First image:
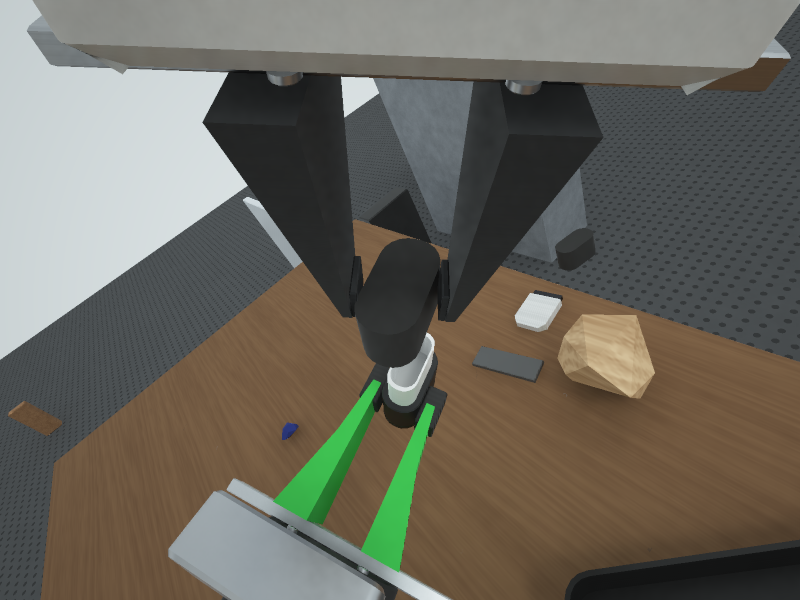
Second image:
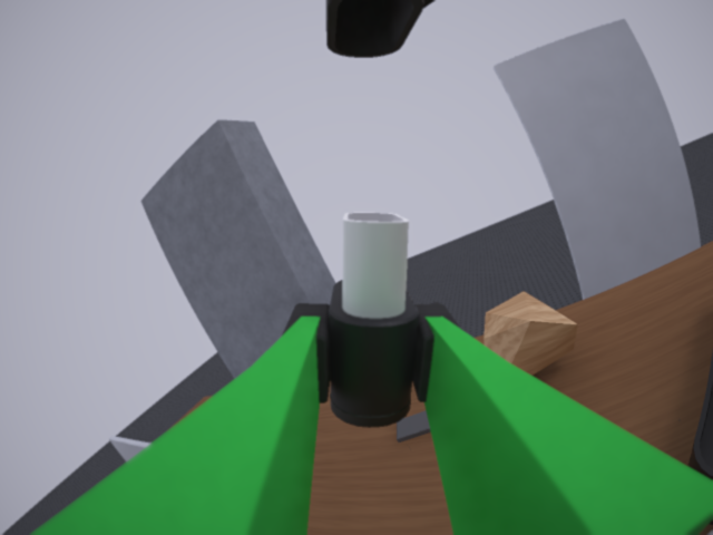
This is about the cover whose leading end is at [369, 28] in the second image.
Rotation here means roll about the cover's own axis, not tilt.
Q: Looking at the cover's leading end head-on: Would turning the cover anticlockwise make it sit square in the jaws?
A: no
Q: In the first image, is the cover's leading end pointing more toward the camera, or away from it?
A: away
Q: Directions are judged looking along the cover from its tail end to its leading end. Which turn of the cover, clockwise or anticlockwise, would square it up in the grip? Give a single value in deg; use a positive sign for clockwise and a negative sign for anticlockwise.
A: -18
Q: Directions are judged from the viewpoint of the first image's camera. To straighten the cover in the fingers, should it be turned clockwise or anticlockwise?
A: anticlockwise
